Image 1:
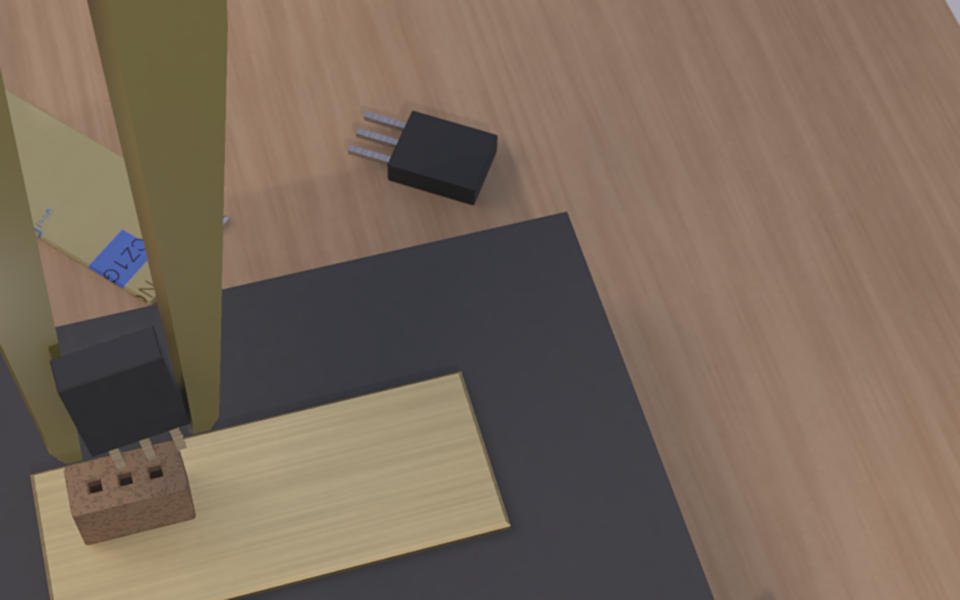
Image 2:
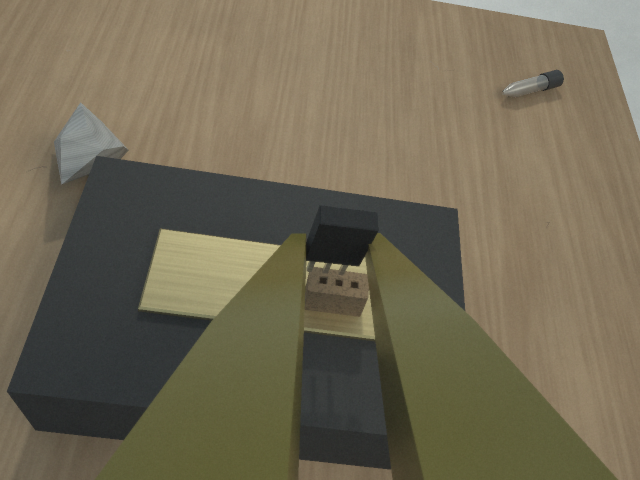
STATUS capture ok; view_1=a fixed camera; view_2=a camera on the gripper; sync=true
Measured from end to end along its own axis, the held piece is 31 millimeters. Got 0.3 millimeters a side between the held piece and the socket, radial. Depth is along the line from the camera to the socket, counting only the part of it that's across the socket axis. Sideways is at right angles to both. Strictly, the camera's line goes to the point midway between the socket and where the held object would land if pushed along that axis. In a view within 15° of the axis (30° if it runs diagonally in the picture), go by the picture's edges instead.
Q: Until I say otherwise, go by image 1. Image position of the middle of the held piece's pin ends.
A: [151, 455]

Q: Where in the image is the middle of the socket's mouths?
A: [125, 478]

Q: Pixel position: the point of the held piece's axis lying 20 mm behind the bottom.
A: [123, 395]

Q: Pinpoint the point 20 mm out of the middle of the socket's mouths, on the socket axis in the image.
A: [104, 424]

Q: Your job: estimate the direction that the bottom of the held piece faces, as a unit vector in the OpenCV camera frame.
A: [0.06, 0.55, 0.83]

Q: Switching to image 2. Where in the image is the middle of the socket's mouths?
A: [339, 282]

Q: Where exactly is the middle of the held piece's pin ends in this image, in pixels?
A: [325, 271]

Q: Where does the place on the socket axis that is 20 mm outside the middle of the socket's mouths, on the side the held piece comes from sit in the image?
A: [350, 247]

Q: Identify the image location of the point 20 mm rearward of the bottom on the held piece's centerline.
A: [339, 238]

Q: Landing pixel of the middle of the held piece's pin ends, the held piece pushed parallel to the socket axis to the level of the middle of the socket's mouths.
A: [322, 280]

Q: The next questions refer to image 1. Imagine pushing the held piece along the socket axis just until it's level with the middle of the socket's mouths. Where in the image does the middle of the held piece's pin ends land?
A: [156, 470]

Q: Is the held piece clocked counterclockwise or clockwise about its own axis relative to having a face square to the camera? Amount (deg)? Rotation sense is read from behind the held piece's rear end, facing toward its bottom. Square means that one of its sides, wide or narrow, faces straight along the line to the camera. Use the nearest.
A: Clockwise, 8°

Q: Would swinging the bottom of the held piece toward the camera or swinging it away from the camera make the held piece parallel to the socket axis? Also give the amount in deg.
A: Away, 4°

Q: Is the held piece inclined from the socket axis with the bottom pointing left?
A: No

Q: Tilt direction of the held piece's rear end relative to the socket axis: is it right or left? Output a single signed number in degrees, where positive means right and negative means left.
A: -3

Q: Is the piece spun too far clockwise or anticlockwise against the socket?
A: anticlockwise

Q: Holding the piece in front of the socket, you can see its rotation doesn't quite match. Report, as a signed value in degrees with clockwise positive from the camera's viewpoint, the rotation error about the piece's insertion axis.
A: -4 degrees

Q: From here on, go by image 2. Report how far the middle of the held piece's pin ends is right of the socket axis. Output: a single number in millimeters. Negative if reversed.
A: -5.2

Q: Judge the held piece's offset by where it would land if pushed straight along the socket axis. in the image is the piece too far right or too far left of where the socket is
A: too far left
